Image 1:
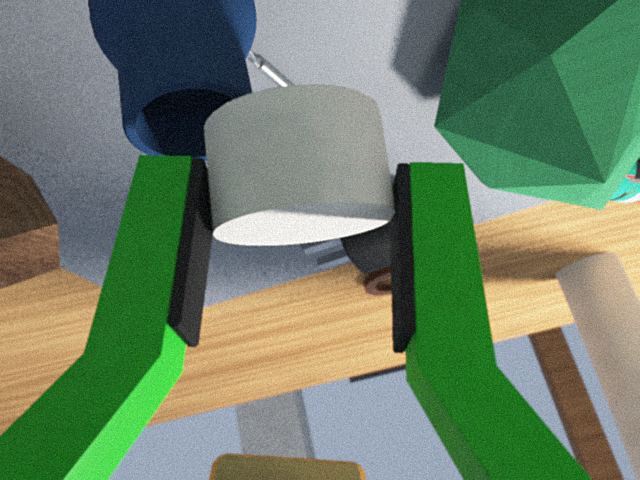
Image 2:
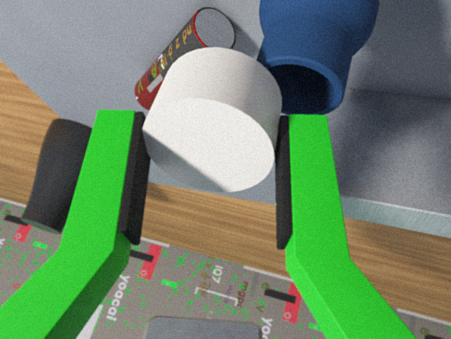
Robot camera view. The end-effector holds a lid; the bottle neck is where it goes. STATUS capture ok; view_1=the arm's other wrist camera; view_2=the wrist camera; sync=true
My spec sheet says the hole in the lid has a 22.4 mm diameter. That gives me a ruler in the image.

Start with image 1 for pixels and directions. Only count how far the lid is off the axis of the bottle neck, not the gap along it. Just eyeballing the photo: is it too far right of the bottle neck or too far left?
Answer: It's too far right.
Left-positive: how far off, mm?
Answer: -16 mm
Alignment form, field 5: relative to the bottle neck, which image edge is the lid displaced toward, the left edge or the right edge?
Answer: Right edge
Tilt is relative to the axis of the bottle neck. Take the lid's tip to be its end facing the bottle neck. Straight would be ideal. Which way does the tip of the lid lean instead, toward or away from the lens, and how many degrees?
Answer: Toward the lens, 15.2°
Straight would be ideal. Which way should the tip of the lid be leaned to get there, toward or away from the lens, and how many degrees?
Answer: Away from the lens, 15.2°
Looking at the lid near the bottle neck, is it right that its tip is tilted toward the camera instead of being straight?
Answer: Yes
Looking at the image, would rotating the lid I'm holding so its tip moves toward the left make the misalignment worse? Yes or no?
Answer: No
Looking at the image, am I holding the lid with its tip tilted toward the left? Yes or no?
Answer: No
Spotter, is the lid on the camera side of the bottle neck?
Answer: Yes
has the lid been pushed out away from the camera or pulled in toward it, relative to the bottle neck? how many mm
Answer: pulled in toward the camera, 3 mm
